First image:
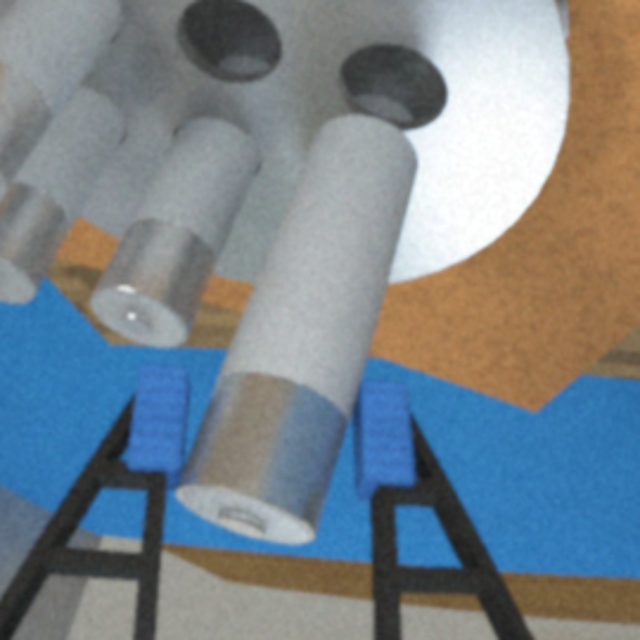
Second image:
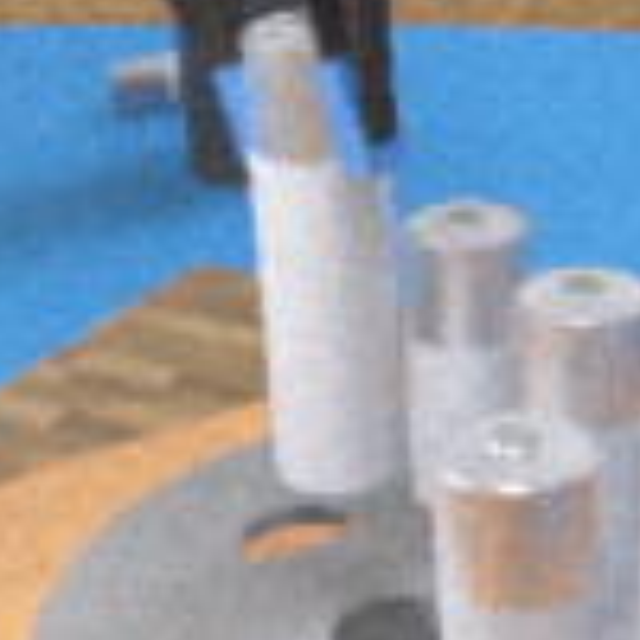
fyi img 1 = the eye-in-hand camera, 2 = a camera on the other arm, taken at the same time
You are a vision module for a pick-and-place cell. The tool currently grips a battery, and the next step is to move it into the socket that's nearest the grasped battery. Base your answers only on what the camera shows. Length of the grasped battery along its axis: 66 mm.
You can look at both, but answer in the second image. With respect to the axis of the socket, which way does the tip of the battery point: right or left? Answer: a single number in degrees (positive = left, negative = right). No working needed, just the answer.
0
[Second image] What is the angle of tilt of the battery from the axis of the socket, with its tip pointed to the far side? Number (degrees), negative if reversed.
1
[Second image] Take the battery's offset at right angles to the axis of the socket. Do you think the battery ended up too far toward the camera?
No
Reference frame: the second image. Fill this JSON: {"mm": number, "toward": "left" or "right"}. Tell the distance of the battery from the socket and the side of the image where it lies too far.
{"mm": 6.6, "toward": "right"}
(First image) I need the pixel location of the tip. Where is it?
[366, 155]
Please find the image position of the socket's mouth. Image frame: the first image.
[392, 89]
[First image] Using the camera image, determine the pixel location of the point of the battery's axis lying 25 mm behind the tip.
[328, 266]
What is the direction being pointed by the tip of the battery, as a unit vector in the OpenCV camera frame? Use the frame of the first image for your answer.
[0.29, -0.89, 0.36]
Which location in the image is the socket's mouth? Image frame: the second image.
[301, 540]
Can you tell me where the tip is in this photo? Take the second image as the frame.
[340, 463]
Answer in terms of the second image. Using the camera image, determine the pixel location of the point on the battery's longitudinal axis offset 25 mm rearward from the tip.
[329, 307]
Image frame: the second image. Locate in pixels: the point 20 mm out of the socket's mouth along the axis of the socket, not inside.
[290, 419]
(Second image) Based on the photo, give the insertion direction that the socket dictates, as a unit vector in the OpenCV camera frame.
[0.03, 0.83, 0.56]
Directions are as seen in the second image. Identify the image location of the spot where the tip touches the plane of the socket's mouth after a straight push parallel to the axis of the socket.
[345, 528]
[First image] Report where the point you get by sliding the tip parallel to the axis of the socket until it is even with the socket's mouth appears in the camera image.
[378, 115]
